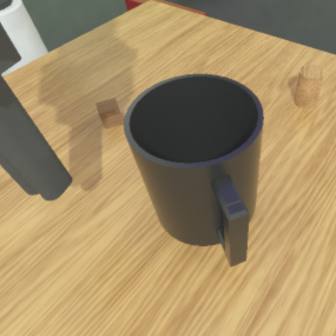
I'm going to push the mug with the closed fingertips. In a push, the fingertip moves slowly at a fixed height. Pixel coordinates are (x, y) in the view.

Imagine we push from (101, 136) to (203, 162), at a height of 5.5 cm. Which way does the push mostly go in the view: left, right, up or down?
right

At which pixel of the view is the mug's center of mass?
(204, 175)

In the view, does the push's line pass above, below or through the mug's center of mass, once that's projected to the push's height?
Through it

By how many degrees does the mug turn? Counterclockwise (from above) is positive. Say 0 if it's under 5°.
0
